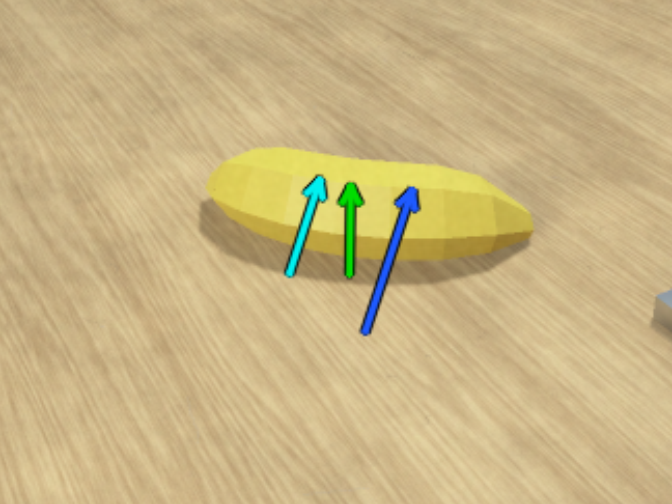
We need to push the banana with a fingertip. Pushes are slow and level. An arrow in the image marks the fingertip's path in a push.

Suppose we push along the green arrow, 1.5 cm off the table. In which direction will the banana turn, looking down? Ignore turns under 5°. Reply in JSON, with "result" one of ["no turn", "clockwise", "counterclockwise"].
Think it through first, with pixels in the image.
The push goes from (349, 274) to (350, 186).
In the image, it goes mostly up.
The center of mass is at (353, 203). Projected to the push's height, it's at (353, 198).
The push's line passes through the center of mass.
Pushing up, through the center of mass, slides it with almost no turn.
Answer: {"result": "no turn"}
